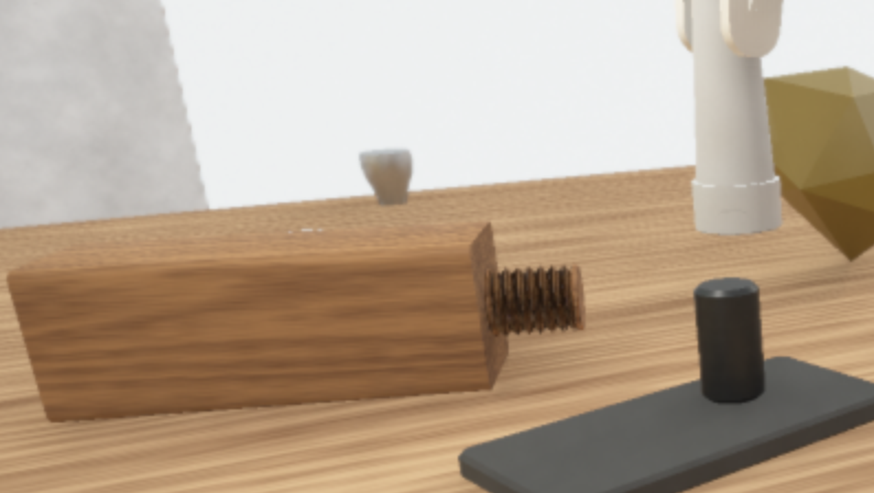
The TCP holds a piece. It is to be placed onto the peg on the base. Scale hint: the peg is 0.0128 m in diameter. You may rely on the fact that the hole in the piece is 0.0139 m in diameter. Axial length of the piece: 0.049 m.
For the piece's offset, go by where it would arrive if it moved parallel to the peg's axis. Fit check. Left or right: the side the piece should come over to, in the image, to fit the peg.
Left
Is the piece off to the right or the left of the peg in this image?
The right
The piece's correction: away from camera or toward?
Toward the camera.
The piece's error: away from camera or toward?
Away from the camera.
